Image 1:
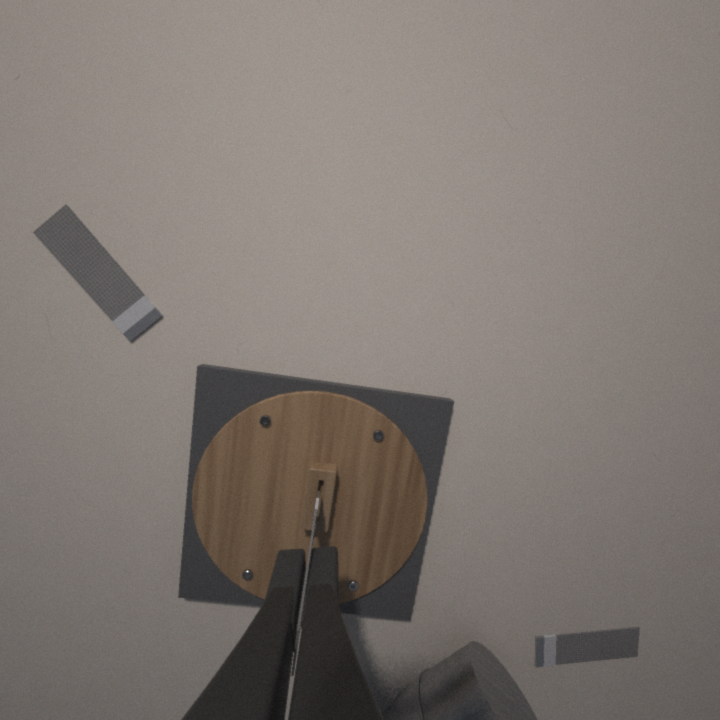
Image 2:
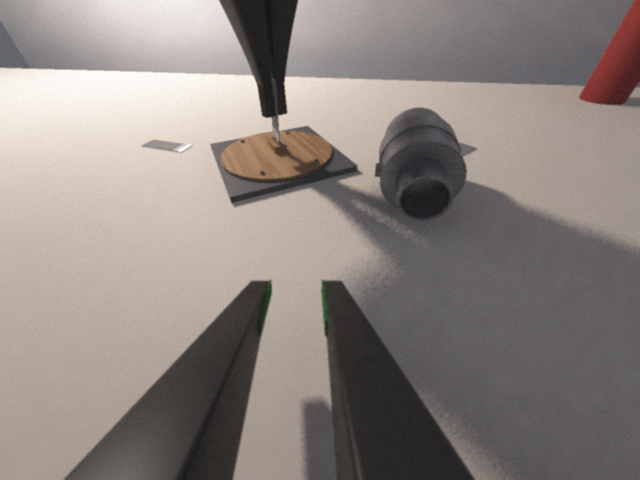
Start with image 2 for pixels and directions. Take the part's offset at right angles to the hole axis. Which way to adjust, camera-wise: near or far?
Far.
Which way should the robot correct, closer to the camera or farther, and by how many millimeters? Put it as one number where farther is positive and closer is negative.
+2.3 mm
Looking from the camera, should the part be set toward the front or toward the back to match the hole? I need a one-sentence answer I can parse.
It should be set toward the back.
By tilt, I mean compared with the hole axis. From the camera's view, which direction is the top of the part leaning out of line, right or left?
Right
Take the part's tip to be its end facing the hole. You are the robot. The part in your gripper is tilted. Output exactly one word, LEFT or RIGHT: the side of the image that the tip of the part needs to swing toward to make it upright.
RIGHT
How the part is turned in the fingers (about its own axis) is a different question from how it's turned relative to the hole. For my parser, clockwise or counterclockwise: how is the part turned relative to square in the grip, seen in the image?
clockwise
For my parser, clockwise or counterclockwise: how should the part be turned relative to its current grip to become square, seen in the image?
counterclockwise
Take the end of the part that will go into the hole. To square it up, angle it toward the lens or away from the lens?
Toward the lens
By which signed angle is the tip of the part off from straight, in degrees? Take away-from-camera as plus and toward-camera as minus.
+9°
